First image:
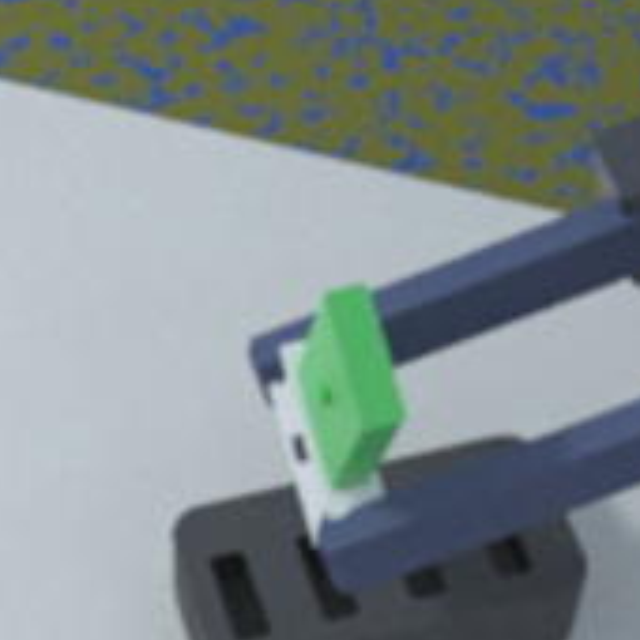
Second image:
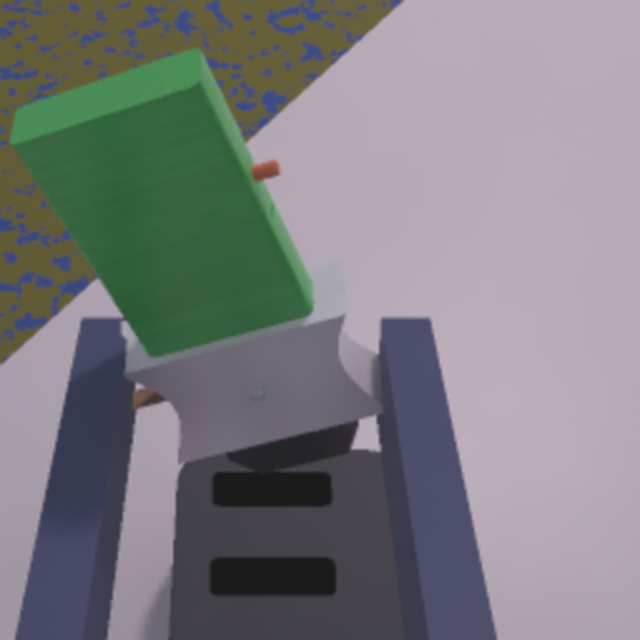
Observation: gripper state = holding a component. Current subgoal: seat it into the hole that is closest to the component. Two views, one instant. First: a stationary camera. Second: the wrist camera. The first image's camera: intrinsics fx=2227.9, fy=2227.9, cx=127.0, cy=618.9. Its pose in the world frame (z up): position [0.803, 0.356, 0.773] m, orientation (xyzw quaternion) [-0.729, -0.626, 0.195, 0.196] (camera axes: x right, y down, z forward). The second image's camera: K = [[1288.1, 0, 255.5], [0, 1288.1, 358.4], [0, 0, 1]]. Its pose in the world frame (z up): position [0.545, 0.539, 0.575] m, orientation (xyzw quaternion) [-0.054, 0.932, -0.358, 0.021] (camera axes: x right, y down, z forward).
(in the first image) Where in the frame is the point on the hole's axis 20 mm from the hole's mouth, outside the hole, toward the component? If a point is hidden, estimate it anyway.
(330, 520)

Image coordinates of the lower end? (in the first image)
(311, 471)

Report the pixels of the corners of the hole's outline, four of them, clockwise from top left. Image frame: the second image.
(210, 557), (335, 557), (337, 596), (209, 596)

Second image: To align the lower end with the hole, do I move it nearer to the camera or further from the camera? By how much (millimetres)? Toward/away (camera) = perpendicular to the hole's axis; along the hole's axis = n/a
nearer, 3.2 mm

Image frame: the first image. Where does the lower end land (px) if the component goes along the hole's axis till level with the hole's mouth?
(306, 560)

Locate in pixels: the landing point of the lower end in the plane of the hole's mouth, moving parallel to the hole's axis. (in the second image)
(299, 562)

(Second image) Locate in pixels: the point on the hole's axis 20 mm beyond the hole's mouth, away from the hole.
(274, 509)

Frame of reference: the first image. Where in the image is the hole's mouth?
(326, 574)

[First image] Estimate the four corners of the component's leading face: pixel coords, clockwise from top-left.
(287, 438), (313, 432), (335, 504), (309, 511)

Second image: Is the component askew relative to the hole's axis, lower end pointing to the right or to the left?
right

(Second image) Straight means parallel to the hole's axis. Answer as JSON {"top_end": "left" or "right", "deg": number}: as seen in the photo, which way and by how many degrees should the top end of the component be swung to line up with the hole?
{"top_end": "right", "deg": 20.9}

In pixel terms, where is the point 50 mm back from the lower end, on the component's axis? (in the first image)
(346, 395)

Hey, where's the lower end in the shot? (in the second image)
(304, 450)

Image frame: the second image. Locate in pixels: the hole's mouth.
(272, 576)

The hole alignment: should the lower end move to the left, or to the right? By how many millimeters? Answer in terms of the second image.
left, 4.5 mm

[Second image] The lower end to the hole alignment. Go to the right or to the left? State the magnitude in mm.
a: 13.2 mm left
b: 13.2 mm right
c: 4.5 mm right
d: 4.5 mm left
d

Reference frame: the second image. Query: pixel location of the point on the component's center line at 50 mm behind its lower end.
(178, 226)

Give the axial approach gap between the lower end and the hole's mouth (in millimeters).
31.7 mm

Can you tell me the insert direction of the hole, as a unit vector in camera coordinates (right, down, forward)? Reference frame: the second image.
[0.00, 0.67, 0.74]

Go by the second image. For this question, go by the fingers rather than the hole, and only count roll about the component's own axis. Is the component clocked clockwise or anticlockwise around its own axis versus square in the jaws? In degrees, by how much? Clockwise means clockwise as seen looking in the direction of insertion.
anticlockwise, 0.5°

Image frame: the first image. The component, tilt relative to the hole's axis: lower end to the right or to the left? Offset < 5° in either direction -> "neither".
left

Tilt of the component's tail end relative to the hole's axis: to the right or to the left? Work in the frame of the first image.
right
